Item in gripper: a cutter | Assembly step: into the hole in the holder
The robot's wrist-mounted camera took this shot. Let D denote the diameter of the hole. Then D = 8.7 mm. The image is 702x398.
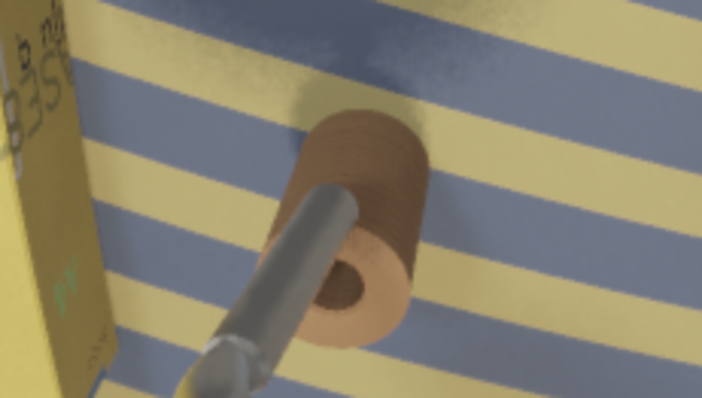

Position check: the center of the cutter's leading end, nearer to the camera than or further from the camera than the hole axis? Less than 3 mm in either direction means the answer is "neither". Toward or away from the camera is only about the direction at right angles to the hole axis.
nearer
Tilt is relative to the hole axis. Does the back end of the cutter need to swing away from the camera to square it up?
Yes
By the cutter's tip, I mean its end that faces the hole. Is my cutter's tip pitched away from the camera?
Yes.
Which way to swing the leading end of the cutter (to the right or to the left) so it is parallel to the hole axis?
left
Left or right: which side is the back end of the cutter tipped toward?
Left
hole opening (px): [331, 287]
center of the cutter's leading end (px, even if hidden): [332, 207]
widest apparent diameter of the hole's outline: 65 px
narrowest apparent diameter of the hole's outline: 51 px
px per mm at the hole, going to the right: 7.4
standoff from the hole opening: 1 mm
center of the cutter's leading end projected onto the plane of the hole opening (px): [332, 205]
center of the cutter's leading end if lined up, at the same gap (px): [331, 289]
